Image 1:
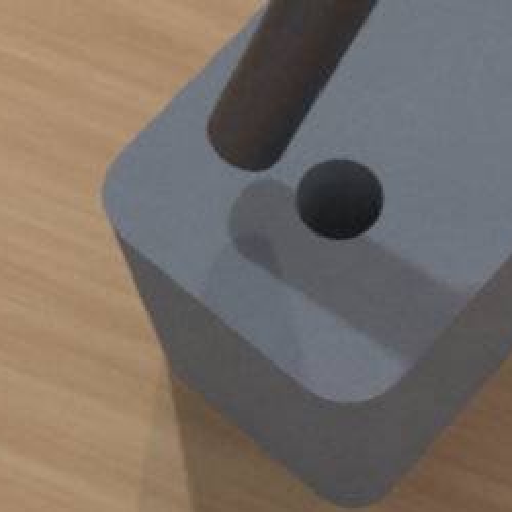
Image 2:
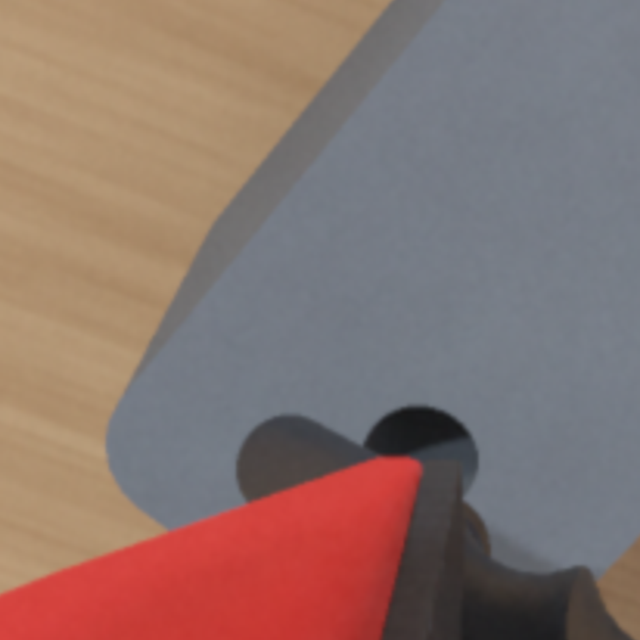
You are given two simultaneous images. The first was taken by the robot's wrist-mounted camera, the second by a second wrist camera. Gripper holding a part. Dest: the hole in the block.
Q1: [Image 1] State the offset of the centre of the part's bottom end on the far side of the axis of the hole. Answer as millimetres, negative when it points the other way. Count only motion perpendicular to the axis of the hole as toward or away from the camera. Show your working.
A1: Image 1: leading end at (242, 142), hole at (339, 198)
Image 2: leading end at (285, 465), hole at (420, 459)
Let g be the gap along the axis, d the offset away from image 1's camera, and s the offset to the right in image 1
s ≈ -9.1 mm
In image 1 it looks 5.9 mm out along the axis: 0.42 g + 0.91 d + 0.06 s = 5.9
In image 2 it looks 2.2 mm out along the axis: 0.39 g - 0.88 d - 0.28 s = 2.2
Solving: g = 7.4 mm, d = 3.7 mm
Answer: +3.7
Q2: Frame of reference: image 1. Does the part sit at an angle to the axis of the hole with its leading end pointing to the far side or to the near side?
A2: near side
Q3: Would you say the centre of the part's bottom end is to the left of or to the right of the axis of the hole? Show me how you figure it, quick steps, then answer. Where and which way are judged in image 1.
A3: Leading end at (242, 142), hole at (339, 198)
Gap along the axis ≈ 7.4 mm
Pushed straight in, it lands at (248, 175)
Its miss has a component of 88.2 px left
Scale that way ≈ 9.68 px/mm
Offset = 88.2 / 9.68 = 9.1 mm
Answer: left
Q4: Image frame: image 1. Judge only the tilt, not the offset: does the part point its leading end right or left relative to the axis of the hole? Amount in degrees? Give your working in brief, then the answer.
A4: Leading end at (242, 142)
20 mm back along its center line: (319, 8)
If it were straight, that would be at (222, 33)
The difference has a component of 98.9 px right
At about 11.58 px/mm, that's 98.9 / 11.58 = 8.5 mm
Its rear end leans asin(8.5 / 20) = 25° that way, so its leading end points left
Answer: left, 25°
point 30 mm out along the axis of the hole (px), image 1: (332, 45)
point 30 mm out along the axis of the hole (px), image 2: (388, 635)
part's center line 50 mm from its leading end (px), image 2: (547, 627)
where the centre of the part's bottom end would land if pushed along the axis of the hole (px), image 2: (296, 428)
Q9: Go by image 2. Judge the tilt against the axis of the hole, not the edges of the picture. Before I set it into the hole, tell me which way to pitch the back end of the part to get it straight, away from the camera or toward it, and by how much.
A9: Away from the camera by 18°
